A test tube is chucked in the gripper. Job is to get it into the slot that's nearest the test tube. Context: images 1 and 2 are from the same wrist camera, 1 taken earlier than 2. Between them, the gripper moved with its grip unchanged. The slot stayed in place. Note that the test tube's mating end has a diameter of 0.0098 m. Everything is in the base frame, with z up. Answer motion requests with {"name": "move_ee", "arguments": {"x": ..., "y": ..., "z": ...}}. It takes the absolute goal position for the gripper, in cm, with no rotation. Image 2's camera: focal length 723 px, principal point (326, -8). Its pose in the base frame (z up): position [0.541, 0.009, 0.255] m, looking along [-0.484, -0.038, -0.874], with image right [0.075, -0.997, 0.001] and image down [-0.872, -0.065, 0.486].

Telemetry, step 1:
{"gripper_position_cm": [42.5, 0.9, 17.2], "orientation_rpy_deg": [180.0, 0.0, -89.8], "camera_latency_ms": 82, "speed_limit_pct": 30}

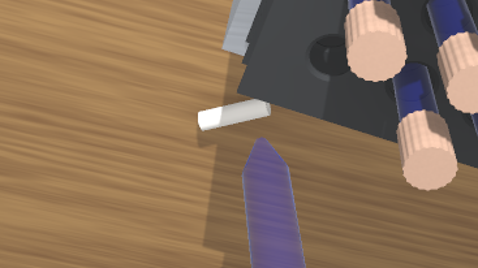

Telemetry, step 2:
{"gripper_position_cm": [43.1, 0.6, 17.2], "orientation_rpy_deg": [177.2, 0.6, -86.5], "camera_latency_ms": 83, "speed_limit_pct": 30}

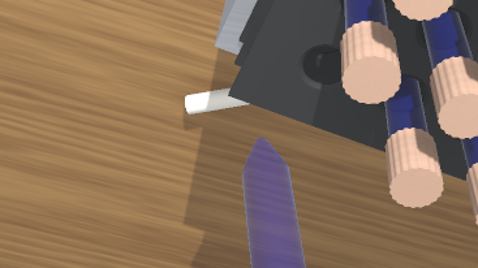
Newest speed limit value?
30%

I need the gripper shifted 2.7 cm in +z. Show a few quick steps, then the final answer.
Now at [43.1, 0.6, 17.2]
Move by [0.0, 0.0, 2.7]
x: 43.1 + 0.0 = 43.1
y: 0.6 + 0.0 = 0.6
z: 17.2 + 2.7 = 19.9
So: {"name": "move_ee", "arguments": {"x": 43.1, "y": 0.6, "z": 19.9}}
